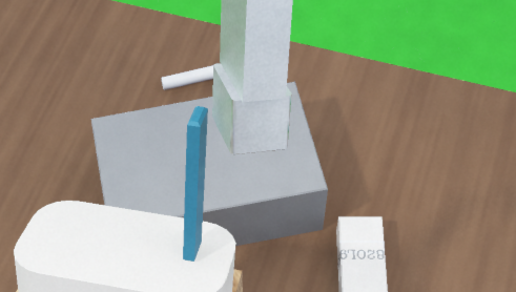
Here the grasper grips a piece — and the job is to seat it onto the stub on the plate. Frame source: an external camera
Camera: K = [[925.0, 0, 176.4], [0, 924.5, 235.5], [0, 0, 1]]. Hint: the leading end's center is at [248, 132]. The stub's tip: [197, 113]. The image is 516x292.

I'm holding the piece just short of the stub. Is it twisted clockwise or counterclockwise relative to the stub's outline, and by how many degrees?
Counterclockwise, 25 degrees.
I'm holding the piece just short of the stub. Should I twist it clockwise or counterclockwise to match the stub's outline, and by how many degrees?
Clockwise, 25 degrees.
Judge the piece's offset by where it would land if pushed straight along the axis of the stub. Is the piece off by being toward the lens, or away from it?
Toward the lens, 13.4 mm.
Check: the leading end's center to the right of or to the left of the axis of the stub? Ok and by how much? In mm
Right, 13.9 mm
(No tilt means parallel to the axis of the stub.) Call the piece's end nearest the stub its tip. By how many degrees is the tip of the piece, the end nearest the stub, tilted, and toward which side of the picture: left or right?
2° to the right
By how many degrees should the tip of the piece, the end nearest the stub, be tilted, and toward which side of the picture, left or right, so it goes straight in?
2° to the left
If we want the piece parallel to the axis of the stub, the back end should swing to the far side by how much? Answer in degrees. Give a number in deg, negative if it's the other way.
-3
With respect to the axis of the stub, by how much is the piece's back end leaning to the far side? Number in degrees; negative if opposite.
3
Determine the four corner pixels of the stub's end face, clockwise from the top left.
[197, 106], [204, 107], [197, 121], [191, 120]
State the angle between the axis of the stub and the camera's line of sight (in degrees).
60 degrees
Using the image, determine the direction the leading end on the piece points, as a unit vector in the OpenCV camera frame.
[0.00, 0.82, 0.58]
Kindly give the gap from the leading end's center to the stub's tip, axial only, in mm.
3.2 mm
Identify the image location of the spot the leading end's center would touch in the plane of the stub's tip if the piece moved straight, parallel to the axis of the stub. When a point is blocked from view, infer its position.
[248, 142]
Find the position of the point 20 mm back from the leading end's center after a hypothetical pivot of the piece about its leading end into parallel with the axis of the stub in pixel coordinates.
[254, 62]
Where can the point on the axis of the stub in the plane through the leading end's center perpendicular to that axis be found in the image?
[198, 103]
